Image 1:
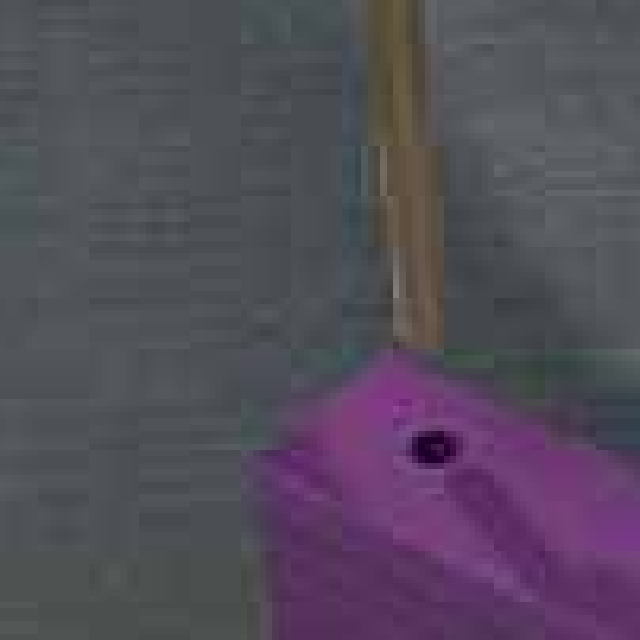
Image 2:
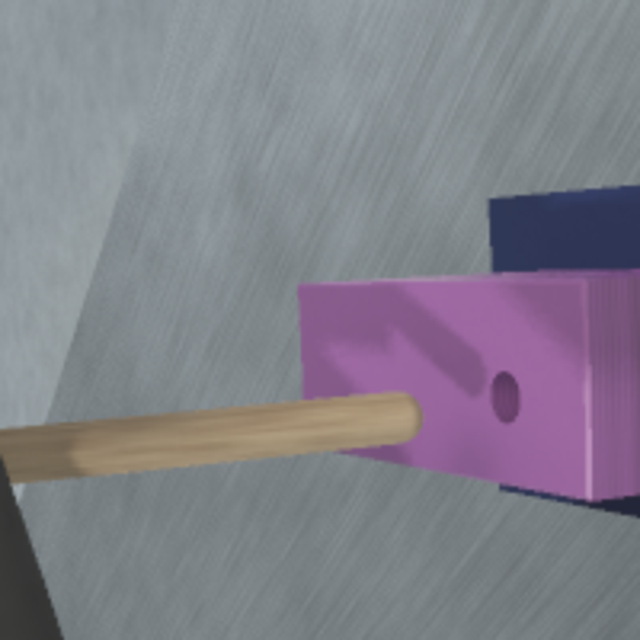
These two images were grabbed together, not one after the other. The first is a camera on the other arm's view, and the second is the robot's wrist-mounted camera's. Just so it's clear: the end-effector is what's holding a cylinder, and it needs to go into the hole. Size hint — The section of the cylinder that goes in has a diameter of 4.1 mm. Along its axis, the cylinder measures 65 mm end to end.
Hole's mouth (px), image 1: (435, 447)
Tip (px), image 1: (426, 349)
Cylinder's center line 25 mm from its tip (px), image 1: (399, 69)
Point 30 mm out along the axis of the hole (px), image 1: (402, 124)
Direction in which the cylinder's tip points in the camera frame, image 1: [0.00, 0.65, 0.76]
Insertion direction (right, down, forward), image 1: [0.01, 0.65, 0.76]
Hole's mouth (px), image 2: (505, 397)
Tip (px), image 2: (419, 415)
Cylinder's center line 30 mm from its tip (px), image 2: (66, 450)
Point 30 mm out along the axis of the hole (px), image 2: (176, 428)
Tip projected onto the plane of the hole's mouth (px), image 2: (509, 406)
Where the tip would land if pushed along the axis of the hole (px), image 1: (435, 440)
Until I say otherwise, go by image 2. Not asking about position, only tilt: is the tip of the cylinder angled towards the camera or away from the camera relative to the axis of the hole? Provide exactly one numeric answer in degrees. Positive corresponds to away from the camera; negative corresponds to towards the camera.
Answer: 0
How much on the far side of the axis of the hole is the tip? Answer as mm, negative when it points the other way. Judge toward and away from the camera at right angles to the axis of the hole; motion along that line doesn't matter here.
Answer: -0.5
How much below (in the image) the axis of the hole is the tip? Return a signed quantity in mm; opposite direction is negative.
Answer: 0.8
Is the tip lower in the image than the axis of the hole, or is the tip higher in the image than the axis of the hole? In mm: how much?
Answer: Lower, 0.8 mm
